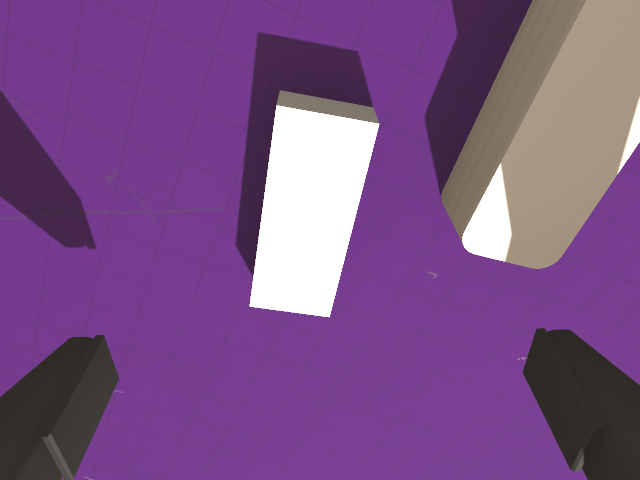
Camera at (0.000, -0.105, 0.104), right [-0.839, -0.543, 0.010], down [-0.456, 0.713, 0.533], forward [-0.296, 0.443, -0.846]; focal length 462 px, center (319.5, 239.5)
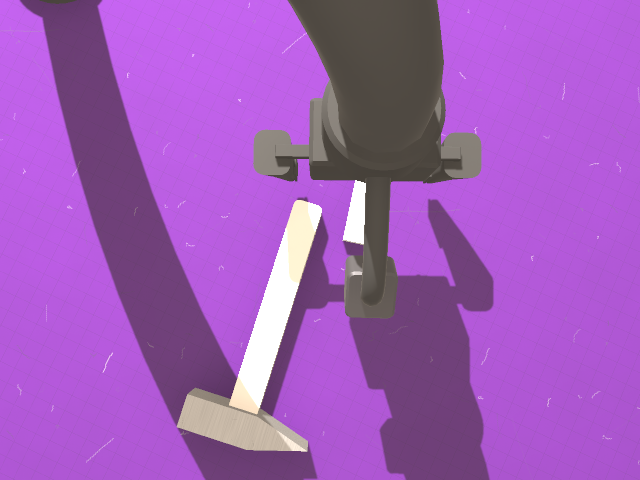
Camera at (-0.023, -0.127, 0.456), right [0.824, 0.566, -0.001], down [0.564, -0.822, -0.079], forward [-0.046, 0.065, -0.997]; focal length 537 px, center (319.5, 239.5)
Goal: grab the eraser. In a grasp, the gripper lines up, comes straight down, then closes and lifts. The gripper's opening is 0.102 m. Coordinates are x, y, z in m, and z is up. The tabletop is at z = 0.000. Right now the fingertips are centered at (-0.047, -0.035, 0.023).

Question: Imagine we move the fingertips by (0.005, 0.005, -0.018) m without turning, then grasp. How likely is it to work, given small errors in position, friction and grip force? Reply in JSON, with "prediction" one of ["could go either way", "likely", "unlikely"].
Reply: {"prediction": "could go either way"}

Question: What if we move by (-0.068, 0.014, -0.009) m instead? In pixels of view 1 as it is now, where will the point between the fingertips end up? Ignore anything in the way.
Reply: (475, 440)
